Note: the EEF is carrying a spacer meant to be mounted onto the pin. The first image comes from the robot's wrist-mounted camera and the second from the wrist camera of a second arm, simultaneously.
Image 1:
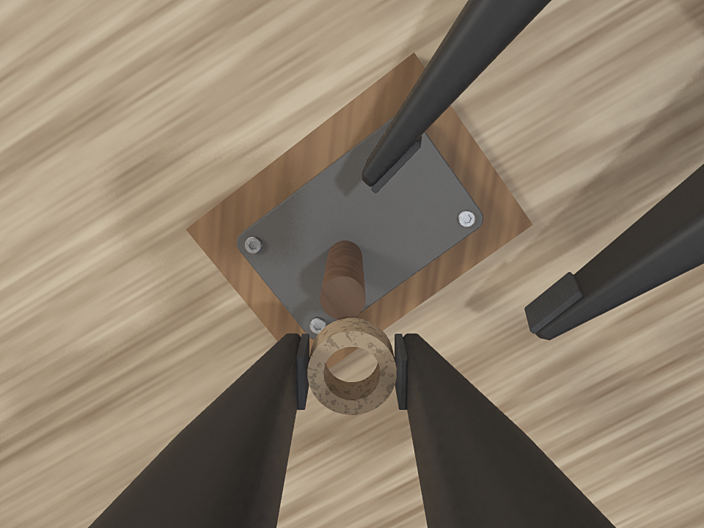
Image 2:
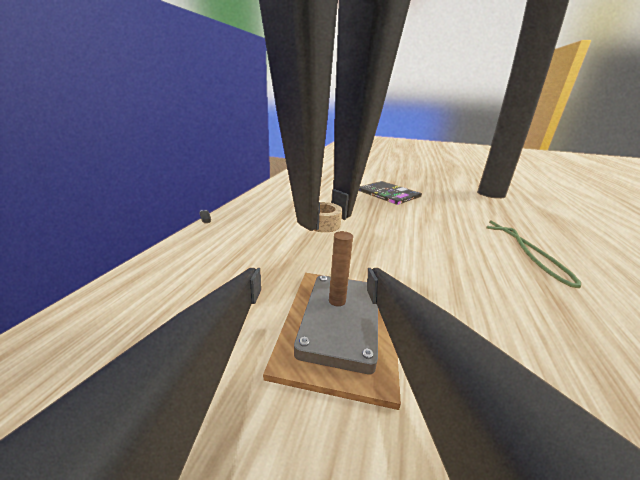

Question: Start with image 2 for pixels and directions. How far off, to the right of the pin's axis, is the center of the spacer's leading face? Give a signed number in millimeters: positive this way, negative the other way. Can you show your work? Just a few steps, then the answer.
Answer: Leading end at (323, 224), pin at (343, 235)
Gap along the axis ≈ 1.9 mm
Pushed straight on, it lands at (323, 227)
Its miss has a component of 20.9 px to the left
Scale that way ≈ 1.63 px/mm
Offset = 20.9 / 1.63 = 12.8 mm
Answer: -12.8
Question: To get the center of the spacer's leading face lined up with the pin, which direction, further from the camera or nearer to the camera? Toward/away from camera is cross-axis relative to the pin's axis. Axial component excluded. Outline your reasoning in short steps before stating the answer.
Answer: Image 2: leading end at (323, 224), pin at (343, 235)
Image 1: leading end at (351, 357), pin at (342, 298)
Let g be the gap along the axis, d the offset away from image 2's camera, and s the offset to the right in image 2
s ≈ -12.8 mm
In image 2 it looks 5.4 mm out along the axis: 0.89 g + 0.45 d + 0.02 s = 5.4
In image 1 it looks 3.1 mm across the axis (right is positive): -0.69 d - 0.72 s = 3.1
Solving: g = 1.9 mm, d = 8.9 mm
Answer: nearer
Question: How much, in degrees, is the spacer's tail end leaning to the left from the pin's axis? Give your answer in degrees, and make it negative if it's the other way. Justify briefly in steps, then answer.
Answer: Leading end at (323, 224)
10 mm back along its center line: (324, 210)
If it were straight, that would be at (324, 210)
The difference has a component of 0.1 px to the right
At about 1.63 px/mm, that's 0.1 / 1.63 = 0.1 mm
Its tail end leans asin(0.1 / 10) = 1° that way, so its leading end points to the left
Answer: -1
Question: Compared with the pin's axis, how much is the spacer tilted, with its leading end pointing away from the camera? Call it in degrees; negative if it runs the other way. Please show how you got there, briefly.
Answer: Leading end at (323, 224)
10 mm back along its center line: (324, 210)
If it were straight, that would be at (324, 210)
The difference has a component of 0.1 px nearer to the camera
At about 0.62 px/mm, that's 0.1 / 0.62 = 0.2 mm
Its tail end leans asin(0.2 / 10) = 1° that way, so its leading end points further from the camera
Answer: 1
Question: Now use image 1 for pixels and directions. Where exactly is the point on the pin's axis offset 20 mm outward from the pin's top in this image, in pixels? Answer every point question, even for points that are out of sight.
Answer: (341, 322)
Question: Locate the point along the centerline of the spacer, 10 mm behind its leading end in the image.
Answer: (352, 372)
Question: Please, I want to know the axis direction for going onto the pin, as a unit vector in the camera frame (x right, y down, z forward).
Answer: [0.00, -0.22, 0.98]
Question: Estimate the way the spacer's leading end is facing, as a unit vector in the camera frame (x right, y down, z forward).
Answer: [0.00, -0.21, 0.98]
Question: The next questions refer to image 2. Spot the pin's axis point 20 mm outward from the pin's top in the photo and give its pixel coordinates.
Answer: (346, 204)
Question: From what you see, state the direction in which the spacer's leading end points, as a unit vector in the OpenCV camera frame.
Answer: [-0.04, 0.89, 0.46]
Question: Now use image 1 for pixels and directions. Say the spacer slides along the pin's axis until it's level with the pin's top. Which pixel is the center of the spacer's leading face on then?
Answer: (351, 354)
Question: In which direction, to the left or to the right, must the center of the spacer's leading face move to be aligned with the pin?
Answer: left
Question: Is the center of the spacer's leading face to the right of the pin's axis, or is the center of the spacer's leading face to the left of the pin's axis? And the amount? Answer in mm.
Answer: right, 2.7 mm
